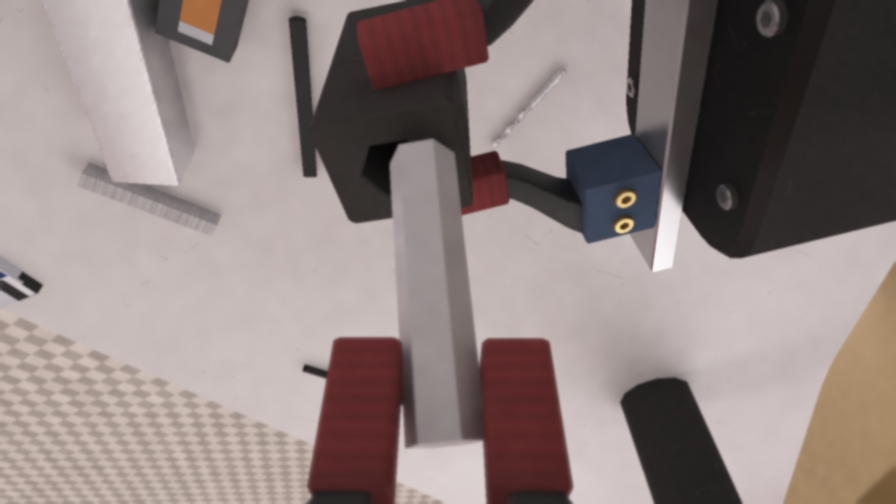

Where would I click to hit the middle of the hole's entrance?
(395, 169)
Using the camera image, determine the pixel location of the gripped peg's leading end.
(421, 158)
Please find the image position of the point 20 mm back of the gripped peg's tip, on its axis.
(430, 261)
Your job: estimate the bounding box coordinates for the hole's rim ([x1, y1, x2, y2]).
[362, 141, 429, 195]
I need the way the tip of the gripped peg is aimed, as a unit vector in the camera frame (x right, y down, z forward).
[-0.09, -0.91, 0.41]
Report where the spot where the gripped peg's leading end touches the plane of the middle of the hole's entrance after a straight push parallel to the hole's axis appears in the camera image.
(422, 152)
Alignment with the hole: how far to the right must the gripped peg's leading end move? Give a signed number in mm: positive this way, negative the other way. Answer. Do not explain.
-4.5
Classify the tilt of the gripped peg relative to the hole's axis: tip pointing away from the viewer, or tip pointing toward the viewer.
toward
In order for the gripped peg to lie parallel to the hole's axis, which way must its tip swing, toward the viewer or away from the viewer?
away
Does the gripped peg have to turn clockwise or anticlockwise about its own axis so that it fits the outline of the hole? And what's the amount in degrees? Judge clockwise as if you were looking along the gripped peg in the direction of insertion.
0.9° anticlockwise
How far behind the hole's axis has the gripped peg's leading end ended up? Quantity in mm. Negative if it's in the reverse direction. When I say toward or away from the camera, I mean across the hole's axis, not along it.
-4.6
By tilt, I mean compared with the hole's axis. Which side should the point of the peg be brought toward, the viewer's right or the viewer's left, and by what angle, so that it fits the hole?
The viewer's right, 7.4°
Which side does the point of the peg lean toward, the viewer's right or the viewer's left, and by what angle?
The viewer's left, 7.4°
